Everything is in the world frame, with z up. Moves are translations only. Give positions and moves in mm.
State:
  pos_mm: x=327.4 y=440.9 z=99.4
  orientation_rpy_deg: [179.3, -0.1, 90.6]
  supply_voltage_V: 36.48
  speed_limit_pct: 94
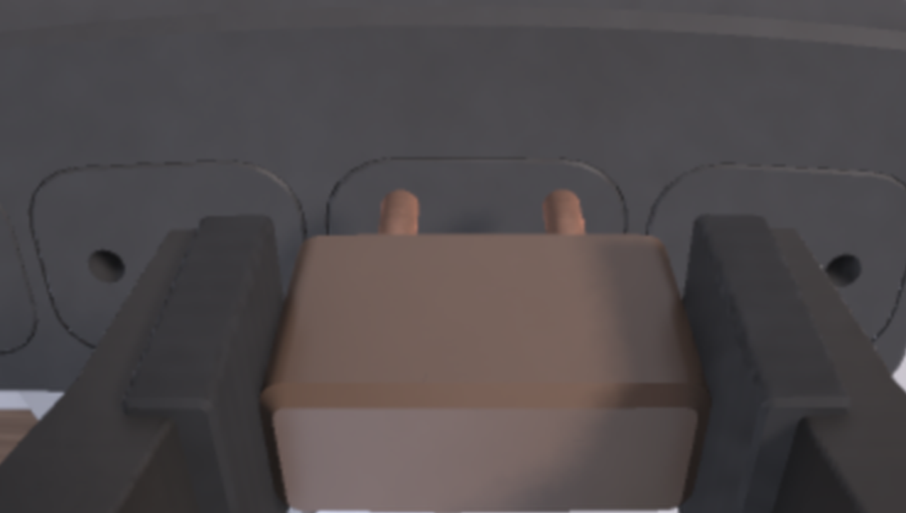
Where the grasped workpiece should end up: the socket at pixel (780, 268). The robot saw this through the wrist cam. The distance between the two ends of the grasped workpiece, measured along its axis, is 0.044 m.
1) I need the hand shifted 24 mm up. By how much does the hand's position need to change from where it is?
x=0.0 y=0.0 z=24.0

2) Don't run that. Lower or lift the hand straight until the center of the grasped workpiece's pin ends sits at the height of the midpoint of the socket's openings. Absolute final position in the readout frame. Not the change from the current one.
x=327.4 y=440.9 z=90.5

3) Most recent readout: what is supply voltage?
36.48 V
